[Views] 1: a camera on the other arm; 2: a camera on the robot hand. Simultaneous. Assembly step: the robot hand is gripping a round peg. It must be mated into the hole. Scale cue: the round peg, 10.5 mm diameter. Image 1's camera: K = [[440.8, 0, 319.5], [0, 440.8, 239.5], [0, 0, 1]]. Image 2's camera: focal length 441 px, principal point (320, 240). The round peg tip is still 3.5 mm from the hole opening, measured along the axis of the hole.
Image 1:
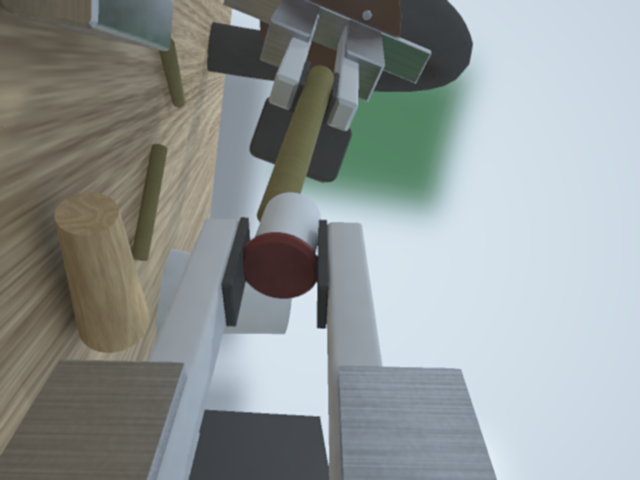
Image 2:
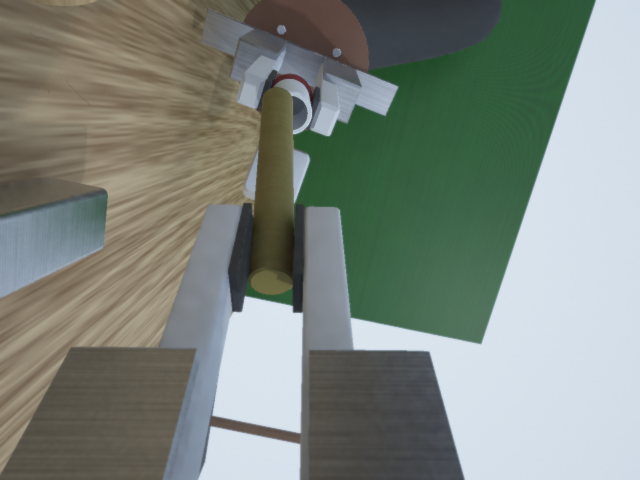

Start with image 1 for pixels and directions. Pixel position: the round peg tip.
(273, 220)

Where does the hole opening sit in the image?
(292, 217)

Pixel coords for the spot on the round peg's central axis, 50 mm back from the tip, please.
(307, 118)

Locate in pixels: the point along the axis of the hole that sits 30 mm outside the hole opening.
(305, 170)

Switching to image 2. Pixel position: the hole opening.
(290, 113)

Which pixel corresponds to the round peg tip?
(277, 100)

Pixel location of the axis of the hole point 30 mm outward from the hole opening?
(291, 140)

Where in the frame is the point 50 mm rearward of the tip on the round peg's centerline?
(274, 198)

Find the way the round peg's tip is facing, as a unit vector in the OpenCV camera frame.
[-0.05, -0.74, 0.67]

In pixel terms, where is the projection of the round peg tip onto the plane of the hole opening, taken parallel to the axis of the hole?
(277, 97)

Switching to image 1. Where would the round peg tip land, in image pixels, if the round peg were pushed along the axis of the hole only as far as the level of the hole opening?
(271, 227)

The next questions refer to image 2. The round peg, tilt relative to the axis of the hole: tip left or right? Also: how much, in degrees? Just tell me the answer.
right, 1.1°

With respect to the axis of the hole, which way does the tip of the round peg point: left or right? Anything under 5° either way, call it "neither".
neither

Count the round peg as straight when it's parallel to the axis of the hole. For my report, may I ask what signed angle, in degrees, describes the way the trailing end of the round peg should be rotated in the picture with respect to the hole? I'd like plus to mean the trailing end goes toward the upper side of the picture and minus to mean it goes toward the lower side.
+16.4°

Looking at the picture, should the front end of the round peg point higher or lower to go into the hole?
lower

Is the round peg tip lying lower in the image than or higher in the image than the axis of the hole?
higher

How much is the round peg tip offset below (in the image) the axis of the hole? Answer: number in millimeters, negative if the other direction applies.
-5.6

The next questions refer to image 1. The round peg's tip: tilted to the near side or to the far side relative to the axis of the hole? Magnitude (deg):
far side, 16.4°

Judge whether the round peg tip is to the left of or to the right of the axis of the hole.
left

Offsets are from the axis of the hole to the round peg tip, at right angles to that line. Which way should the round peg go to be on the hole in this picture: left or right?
right

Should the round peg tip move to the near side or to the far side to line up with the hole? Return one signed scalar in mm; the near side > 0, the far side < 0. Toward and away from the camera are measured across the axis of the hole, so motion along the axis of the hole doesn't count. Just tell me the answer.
5.1
